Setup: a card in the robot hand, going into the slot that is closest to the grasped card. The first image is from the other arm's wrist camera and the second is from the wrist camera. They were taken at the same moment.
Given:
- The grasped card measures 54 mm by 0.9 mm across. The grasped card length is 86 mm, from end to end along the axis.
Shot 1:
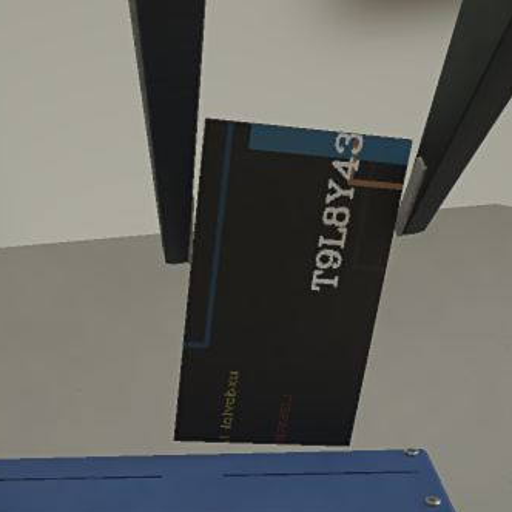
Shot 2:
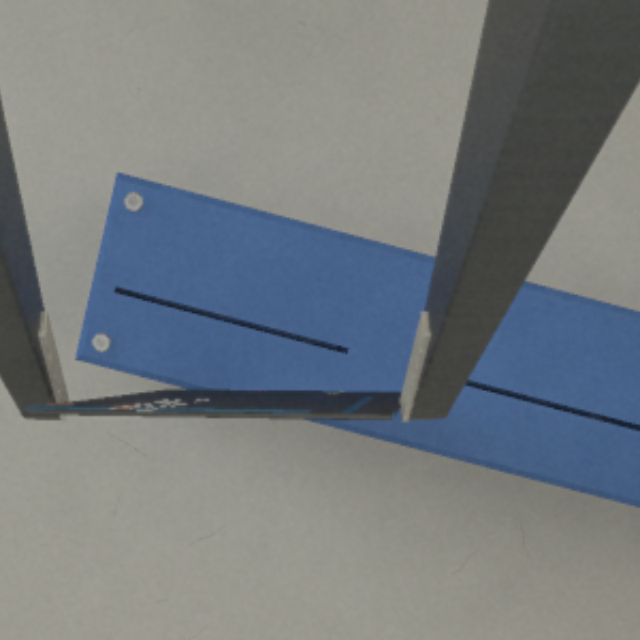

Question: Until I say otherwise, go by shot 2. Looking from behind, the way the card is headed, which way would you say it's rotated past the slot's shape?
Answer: Counterclockwise.
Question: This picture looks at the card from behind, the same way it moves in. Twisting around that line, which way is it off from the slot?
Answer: Counterclockwise.
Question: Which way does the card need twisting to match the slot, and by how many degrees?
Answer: Clockwise, 15°
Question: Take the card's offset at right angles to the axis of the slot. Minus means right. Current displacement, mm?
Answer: -12.2 mm
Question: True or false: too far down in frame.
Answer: True
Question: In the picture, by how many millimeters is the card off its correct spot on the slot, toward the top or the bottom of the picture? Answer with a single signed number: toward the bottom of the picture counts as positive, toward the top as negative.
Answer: +15.8 mm
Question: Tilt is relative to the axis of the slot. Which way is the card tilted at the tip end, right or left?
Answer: Right
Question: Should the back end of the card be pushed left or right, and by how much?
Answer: Right, 9°
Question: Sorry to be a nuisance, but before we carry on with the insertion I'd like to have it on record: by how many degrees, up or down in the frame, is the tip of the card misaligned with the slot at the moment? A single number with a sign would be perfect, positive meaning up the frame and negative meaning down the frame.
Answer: -2°
